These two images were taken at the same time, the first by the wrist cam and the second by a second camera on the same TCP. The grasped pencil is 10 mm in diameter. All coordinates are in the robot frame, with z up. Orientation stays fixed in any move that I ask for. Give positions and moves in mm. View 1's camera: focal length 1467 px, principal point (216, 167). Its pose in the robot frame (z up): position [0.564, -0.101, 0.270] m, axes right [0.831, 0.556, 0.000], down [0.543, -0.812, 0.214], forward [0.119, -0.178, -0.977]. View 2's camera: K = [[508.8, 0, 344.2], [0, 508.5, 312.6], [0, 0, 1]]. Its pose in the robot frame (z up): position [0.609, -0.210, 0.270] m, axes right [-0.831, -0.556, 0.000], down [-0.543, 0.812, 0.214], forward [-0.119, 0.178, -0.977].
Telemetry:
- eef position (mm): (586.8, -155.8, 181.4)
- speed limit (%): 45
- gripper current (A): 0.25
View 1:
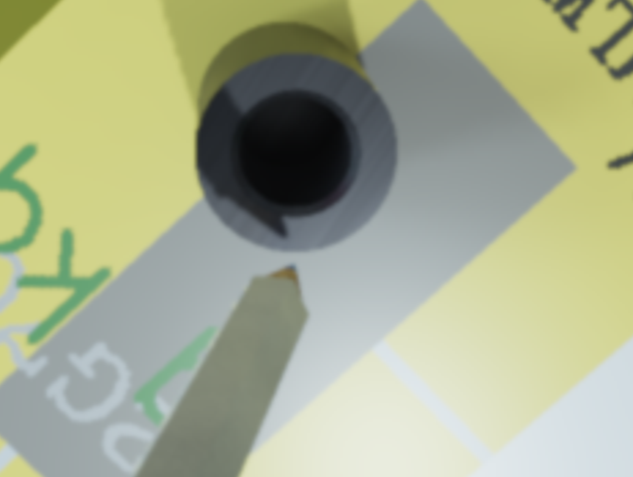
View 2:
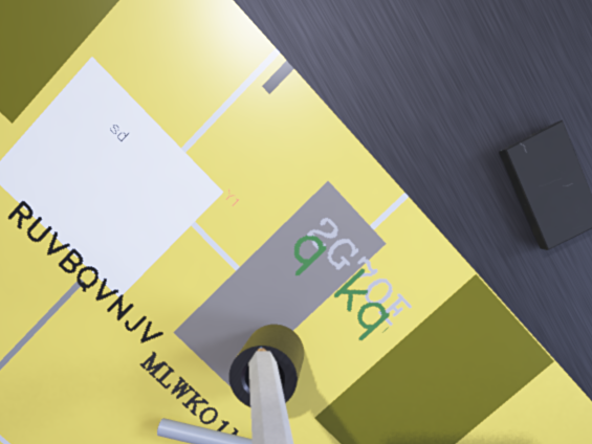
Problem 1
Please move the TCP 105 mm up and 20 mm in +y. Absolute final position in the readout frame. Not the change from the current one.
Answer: (586.8, -135.8, 286.4)

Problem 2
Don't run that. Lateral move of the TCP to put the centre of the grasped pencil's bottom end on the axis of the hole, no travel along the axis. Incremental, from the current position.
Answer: (-7.9, 12.8, 0.0)
